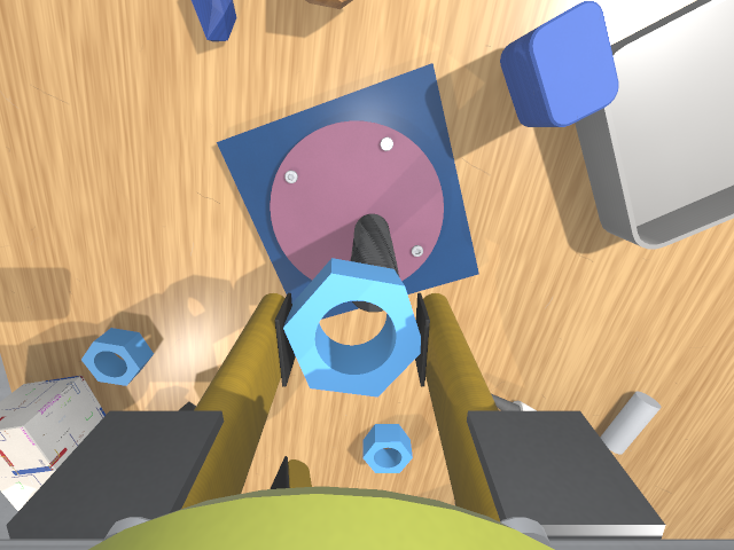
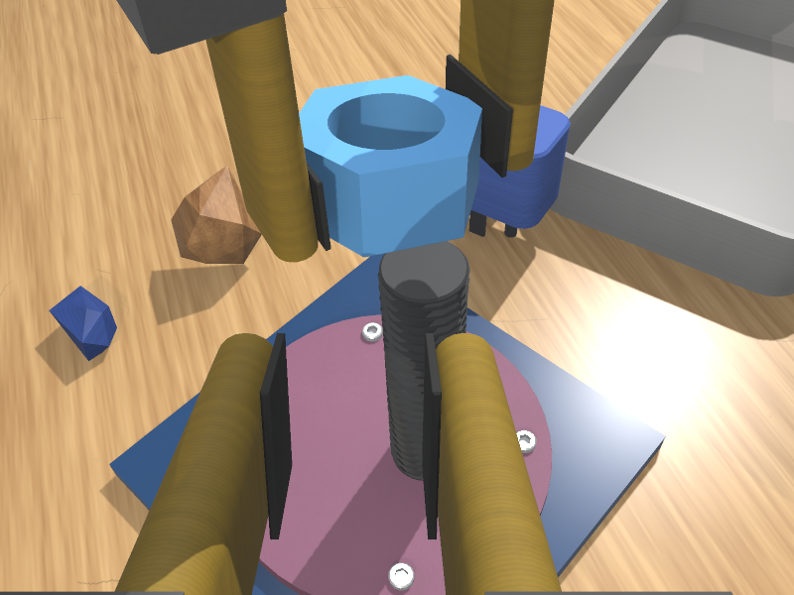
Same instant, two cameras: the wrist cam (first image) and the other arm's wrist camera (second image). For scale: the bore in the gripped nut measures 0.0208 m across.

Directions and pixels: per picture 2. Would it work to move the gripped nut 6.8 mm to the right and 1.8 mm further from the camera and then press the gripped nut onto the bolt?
No. Tilt the gripped nut's tail end 8.8° nearer to the camera, pivoting on its leading end. Then make that move, and slide it straight on.

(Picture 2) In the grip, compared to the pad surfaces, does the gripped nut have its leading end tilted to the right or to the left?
Left
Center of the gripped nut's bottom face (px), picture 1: (352, 314)
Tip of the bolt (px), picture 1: (374, 289)
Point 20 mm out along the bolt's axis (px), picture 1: (375, 317)
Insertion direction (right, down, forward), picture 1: [0.00, -0.39, 0.92]
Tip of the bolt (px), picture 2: (423, 266)
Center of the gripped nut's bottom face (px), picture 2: (387, 200)
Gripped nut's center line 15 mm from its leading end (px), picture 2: (386, 130)
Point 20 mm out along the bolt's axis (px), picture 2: (423, 196)
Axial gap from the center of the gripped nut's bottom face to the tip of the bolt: 20.9 mm
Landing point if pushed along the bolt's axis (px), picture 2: (391, 273)
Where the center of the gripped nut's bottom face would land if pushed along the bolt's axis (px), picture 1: (355, 285)
